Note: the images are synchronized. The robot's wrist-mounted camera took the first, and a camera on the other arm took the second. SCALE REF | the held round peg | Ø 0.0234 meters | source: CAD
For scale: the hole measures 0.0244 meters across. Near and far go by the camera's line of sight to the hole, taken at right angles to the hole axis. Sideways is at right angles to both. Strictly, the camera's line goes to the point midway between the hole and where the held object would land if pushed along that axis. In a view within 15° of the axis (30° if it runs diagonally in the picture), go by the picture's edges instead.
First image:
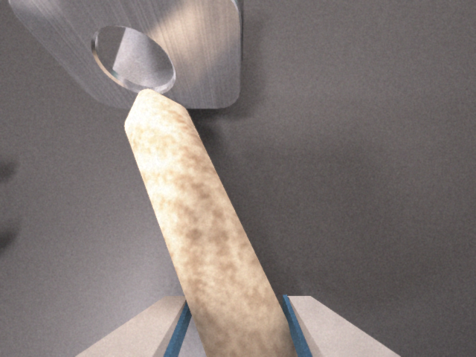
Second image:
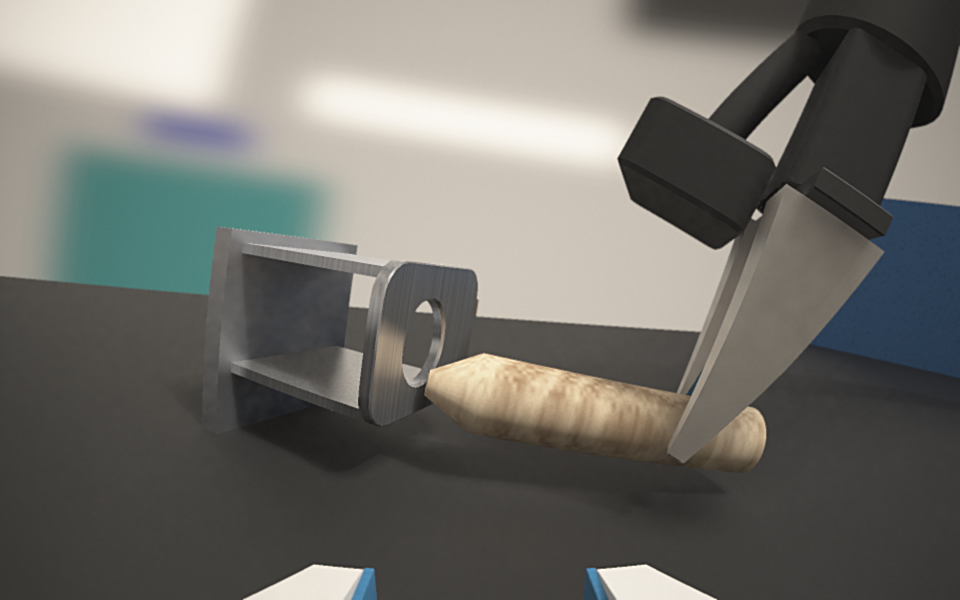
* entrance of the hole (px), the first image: (136, 66)
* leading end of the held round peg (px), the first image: (147, 96)
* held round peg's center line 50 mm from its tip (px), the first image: (195, 210)
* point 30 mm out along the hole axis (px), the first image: (116, 140)
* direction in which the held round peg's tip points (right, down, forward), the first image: [-0.44, -0.86, 0.26]
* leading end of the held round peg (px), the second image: (427, 382)
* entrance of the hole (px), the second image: (425, 343)
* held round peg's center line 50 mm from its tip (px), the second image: (589, 415)
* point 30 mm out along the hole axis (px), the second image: (525, 365)
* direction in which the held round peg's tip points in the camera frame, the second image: [-0.97, -0.23, -0.11]
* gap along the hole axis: 2.6 mm
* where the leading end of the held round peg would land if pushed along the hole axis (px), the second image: (419, 380)
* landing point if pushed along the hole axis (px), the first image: (148, 91)
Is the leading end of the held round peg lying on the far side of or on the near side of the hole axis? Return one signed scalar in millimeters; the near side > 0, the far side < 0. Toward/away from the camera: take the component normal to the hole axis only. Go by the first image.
-9.5
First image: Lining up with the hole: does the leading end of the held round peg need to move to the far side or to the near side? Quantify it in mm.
near side, 9.5 mm
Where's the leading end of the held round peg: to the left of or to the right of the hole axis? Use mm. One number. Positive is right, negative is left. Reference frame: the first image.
5.6
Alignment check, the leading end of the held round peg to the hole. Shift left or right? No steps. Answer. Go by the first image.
left
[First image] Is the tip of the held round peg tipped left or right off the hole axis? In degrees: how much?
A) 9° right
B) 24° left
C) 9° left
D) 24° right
B
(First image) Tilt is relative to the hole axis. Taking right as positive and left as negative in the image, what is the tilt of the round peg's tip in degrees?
-24°
